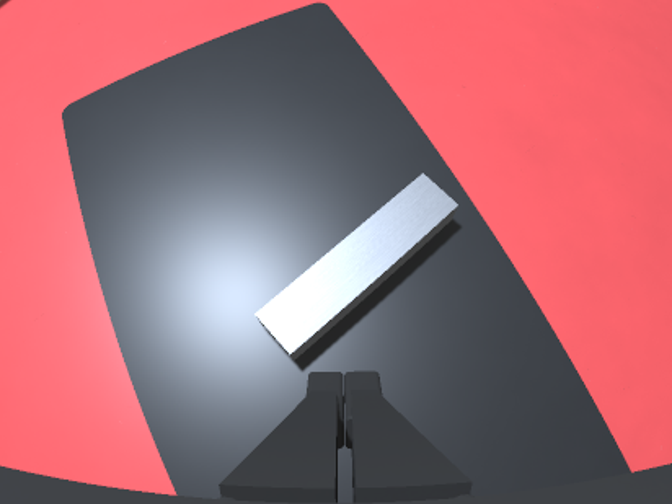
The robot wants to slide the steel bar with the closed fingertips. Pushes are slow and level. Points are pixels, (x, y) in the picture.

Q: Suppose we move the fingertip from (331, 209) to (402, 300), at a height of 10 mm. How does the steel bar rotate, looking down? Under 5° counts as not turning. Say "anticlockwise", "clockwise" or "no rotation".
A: clockwise
